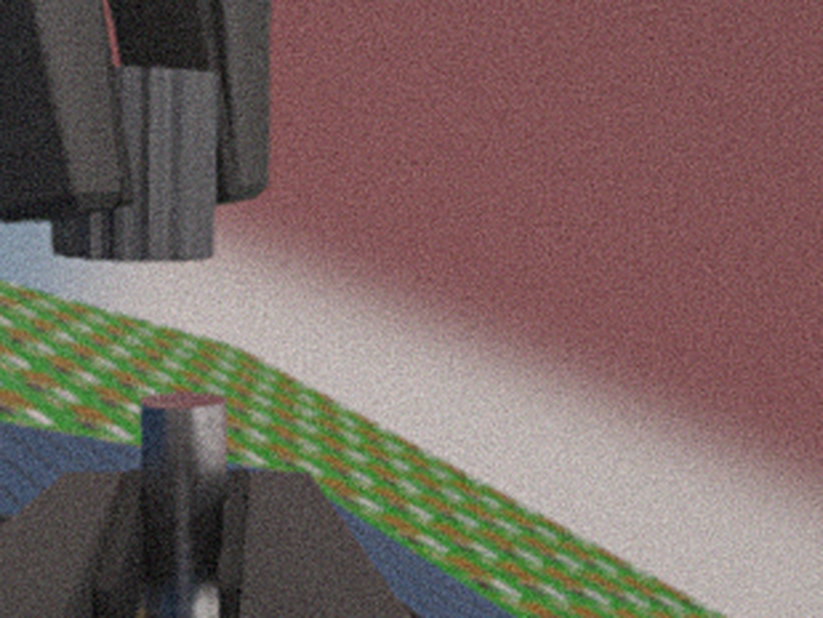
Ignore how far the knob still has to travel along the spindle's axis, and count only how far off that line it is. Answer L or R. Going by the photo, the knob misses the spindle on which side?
L
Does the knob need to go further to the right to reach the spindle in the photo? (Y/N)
Y
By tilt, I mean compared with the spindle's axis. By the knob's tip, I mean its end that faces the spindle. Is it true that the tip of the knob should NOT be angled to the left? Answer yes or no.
yes
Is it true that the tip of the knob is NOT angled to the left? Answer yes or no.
no
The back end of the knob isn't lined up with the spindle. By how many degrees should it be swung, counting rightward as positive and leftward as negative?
-2°
